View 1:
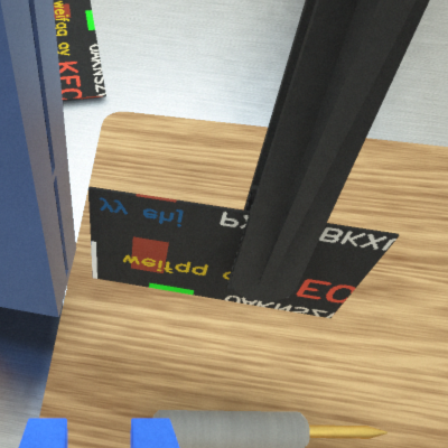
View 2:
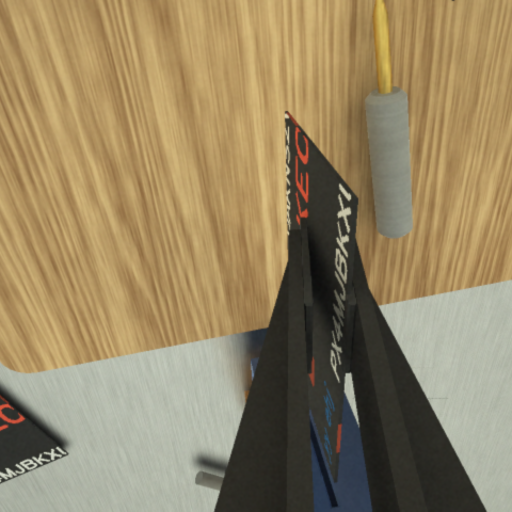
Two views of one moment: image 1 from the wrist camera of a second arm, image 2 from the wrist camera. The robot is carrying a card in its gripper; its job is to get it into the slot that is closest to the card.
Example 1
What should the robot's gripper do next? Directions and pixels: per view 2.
It's lined up and straight, so push it straight in.
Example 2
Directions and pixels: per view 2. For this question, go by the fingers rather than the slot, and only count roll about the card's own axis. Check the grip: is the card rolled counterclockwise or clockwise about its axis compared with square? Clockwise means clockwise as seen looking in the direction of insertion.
counterclockwise
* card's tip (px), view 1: (90, 237)
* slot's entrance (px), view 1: (61, 232)
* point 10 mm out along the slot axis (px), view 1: (91, 237)
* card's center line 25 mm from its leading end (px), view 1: (166, 250)
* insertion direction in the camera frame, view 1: [-0.98, -0.17, 0.11]
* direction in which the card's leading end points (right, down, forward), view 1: [-0.98, -0.17, 0.11]
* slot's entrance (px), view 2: (310, 424)
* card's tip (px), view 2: (310, 404)
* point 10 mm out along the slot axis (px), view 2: (310, 404)
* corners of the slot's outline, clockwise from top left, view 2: (289, 365), (293, 365), (337, 502), (331, 504)
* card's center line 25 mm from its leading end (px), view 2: (310, 347)
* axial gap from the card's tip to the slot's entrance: 9.7 mm
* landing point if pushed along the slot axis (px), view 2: (309, 423)
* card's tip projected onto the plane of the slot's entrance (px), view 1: (61, 233)
